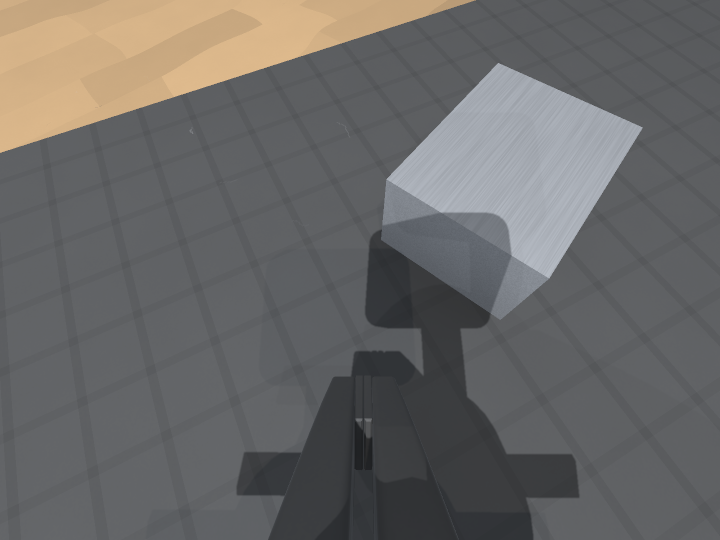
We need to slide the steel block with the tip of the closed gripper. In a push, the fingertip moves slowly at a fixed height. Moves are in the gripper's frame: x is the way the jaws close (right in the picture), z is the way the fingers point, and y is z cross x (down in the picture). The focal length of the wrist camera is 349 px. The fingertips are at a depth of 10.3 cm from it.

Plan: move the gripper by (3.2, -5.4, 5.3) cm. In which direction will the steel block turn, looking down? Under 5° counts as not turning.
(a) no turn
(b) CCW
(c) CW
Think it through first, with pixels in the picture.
The push goes from (363, 397) to (447, 190).
In the picture, it goes mostly up.
The center of mass is at (499, 189). Projected to the push's height, it's at (504, 179).
The push's line passes left of the center of mass.
Pushing up, left of the center of mass, turns it clockwise.
Answer: c

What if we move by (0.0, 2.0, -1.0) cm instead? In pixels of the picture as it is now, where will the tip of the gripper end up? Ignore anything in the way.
(363, 478)

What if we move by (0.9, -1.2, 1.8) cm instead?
(391, 333)
